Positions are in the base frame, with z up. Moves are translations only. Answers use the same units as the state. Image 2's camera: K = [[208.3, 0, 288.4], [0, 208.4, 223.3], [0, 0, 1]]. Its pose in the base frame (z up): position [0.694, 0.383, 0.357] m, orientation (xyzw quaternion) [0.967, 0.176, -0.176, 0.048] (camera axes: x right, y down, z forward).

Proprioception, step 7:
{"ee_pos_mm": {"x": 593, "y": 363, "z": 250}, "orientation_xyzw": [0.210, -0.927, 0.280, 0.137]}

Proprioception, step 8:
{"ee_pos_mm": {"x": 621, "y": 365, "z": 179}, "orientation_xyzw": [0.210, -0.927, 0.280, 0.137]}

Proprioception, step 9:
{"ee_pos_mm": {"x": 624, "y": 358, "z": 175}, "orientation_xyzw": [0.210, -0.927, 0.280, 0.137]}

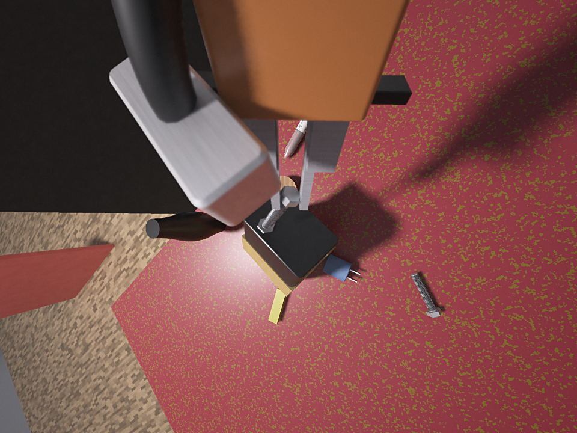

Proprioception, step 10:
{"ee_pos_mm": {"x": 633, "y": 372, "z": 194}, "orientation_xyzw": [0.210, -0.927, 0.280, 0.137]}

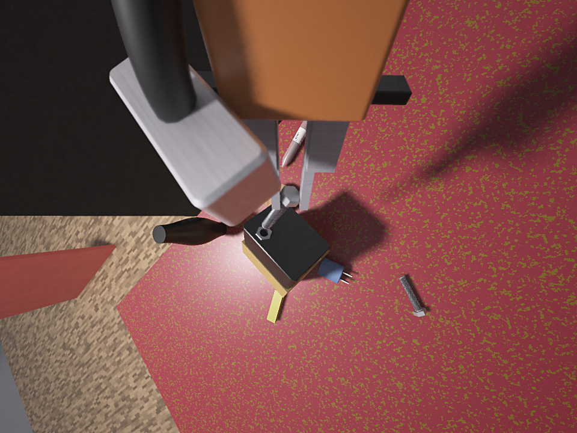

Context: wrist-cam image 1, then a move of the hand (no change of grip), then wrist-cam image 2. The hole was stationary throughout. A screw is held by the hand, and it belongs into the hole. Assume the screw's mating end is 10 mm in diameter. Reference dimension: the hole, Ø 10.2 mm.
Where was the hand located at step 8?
{"x": 621, "y": 365, "z": 179}
